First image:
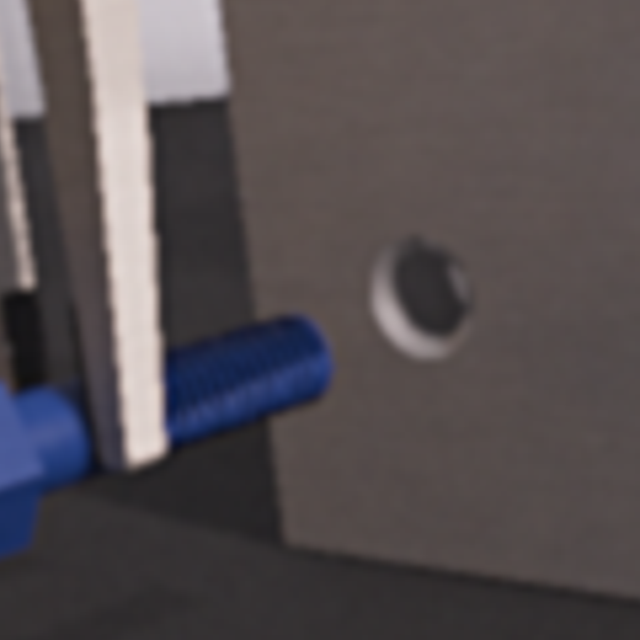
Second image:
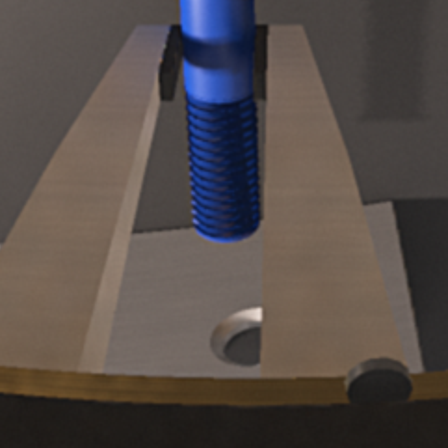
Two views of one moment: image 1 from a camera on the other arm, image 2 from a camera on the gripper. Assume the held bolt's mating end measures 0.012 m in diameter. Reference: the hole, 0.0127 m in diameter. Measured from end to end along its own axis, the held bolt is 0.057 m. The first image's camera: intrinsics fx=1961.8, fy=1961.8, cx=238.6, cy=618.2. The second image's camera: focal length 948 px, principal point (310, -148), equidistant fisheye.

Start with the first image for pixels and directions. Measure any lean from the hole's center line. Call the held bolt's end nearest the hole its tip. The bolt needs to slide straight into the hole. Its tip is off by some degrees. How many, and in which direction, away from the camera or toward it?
7.9 degrees, toward the camera.
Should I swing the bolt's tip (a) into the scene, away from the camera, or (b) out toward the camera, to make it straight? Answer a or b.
a
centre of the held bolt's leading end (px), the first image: (302, 357)
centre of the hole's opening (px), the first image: (422, 297)
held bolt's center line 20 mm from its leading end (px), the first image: (179, 397)
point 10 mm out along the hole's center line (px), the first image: (377, 315)
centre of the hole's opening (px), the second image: (253, 336)
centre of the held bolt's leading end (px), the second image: (227, 224)
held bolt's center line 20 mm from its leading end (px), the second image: (222, 127)
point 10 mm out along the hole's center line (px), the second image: (243, 297)
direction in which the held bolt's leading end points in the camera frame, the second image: [0.00, 0.97, 0.24]
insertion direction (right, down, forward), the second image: [0.15, 0.96, 0.23]
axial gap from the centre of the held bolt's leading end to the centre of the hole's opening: 25.9 mm
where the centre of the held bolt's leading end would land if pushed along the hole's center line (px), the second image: (253, 331)
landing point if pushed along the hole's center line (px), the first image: (423, 307)
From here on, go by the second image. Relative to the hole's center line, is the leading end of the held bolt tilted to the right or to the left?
left
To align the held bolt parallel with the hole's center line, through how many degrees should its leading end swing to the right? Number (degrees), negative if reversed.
+8.4
